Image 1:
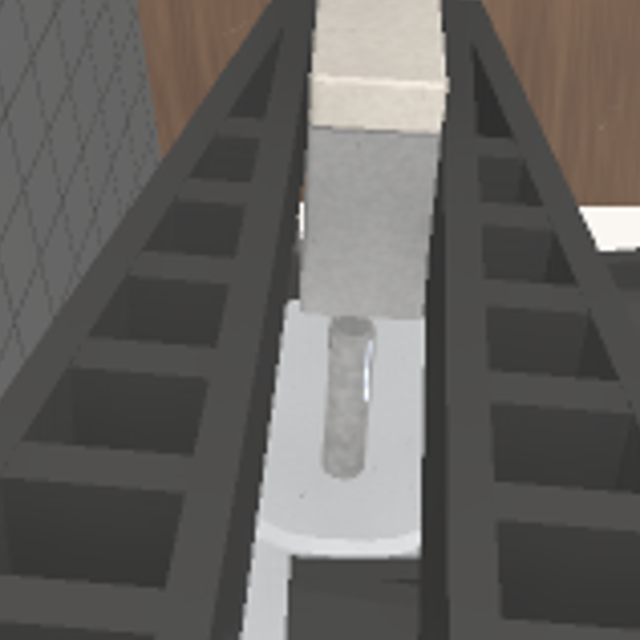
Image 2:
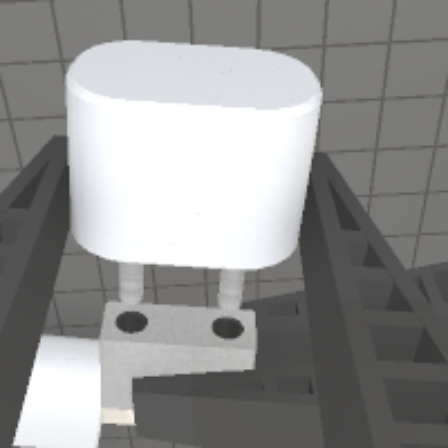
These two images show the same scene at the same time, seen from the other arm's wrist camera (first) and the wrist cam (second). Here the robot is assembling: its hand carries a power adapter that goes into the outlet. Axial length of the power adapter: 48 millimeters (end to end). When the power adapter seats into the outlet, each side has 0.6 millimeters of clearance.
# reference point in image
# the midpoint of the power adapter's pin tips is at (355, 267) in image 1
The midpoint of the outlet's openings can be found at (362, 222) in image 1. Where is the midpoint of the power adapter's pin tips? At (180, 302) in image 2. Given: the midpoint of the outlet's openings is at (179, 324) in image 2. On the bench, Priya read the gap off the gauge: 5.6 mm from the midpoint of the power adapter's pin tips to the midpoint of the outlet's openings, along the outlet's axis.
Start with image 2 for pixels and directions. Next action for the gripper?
It's lined up and straight, so slide it straight in.
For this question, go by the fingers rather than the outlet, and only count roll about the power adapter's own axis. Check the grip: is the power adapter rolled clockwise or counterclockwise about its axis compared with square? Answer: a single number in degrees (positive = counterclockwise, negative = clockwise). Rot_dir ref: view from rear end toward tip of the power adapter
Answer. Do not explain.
0.0
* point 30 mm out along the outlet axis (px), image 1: (345, 449)
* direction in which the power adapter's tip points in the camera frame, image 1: [0.06, -0.88, -0.47]
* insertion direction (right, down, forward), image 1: [0.06, -0.88, -0.47]
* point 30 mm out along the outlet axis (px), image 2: (188, 198)
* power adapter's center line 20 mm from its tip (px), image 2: (185, 217)
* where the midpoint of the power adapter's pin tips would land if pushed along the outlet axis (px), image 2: (178, 323)
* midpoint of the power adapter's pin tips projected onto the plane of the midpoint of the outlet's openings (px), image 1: (358, 221)
